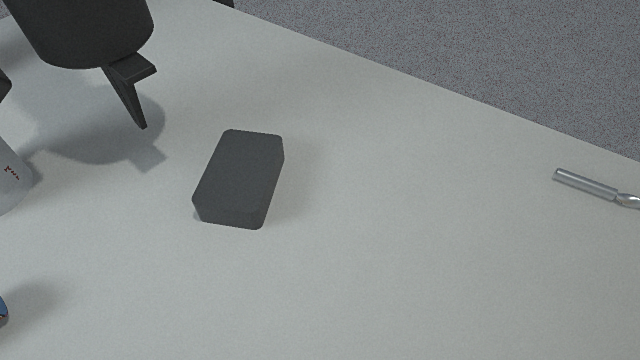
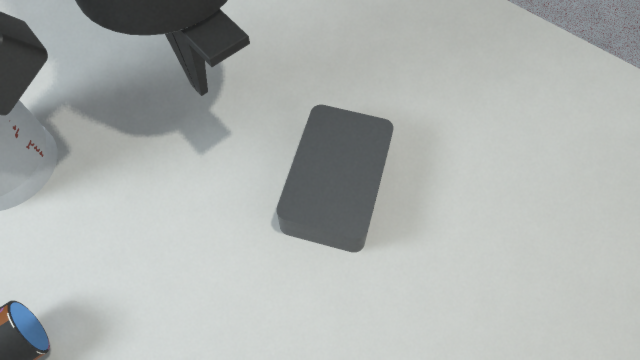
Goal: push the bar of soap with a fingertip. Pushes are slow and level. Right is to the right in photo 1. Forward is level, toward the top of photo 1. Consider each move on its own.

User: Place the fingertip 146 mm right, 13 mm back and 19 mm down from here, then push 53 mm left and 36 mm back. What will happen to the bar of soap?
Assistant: It slides, and turns counterclockwise by about 15° (seen from above).

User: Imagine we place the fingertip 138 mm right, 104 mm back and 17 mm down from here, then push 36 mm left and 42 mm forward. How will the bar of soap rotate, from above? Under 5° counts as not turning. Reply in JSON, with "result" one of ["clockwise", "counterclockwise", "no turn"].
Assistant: {"result": "clockwise"}

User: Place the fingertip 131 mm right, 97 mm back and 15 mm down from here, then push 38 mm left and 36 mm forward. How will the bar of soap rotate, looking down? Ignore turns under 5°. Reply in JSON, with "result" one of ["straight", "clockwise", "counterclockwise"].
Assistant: {"result": "clockwise"}

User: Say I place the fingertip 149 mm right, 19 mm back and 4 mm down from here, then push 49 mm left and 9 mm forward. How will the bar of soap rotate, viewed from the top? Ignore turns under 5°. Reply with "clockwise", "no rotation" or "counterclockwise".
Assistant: counterclockwise

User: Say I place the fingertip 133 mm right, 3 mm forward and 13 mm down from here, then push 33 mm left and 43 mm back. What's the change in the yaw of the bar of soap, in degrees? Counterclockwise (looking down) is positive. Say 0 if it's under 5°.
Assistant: 0

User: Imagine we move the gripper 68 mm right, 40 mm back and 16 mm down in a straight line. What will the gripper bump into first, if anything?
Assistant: The bar of soap

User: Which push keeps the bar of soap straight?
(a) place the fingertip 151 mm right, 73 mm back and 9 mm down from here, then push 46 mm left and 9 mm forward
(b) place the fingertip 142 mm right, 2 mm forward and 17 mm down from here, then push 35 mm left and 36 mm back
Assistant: (b)

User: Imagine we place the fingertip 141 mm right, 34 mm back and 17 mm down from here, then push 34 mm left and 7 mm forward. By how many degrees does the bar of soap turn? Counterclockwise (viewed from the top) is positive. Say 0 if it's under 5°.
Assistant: 23

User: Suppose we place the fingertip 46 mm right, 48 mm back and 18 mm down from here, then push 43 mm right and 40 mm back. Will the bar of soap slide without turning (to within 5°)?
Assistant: No

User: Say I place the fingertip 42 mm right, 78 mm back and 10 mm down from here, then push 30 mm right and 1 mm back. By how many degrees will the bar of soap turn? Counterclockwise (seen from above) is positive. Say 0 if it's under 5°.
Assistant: 16
